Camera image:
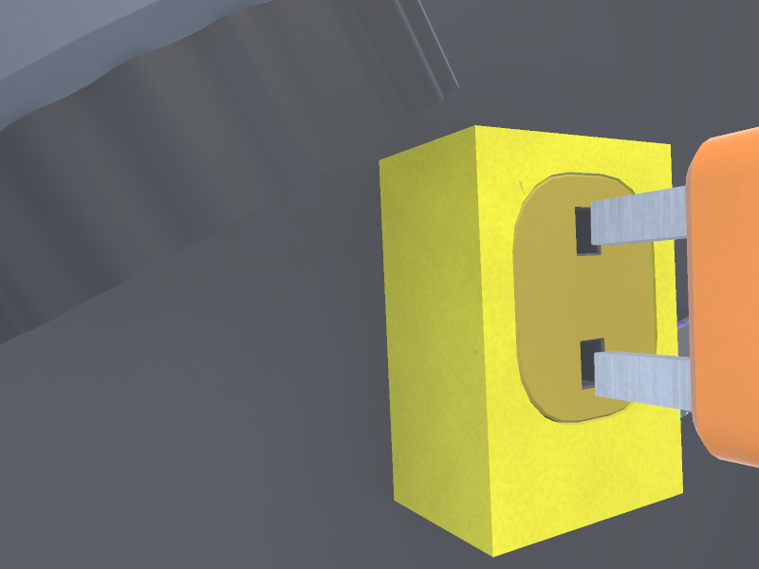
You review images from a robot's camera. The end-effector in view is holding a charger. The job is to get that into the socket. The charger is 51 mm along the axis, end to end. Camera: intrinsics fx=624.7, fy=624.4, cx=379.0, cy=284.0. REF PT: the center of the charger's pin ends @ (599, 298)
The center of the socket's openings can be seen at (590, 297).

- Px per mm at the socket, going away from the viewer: 4.2
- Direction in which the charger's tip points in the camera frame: [-0.52, 0.02, 0.86]
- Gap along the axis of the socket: 9 mm
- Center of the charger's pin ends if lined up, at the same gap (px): (634, 298)
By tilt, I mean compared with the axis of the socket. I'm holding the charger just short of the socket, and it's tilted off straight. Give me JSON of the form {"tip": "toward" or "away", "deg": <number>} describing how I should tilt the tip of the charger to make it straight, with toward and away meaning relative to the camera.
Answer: {"tip": "away", "deg": 2}
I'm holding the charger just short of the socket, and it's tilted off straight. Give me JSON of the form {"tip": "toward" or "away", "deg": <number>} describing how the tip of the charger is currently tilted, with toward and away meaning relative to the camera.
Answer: {"tip": "toward", "deg": 2}
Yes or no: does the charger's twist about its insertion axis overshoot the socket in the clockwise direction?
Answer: Yes
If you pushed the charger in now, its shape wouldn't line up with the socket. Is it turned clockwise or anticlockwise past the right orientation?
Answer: It's turned clockwise past it.
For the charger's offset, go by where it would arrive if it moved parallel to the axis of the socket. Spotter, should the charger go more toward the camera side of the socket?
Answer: No
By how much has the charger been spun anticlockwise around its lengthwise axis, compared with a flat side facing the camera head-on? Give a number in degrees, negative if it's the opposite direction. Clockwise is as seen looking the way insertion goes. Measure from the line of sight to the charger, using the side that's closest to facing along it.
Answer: 1
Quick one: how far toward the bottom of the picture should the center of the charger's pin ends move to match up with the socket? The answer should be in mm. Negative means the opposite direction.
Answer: 0
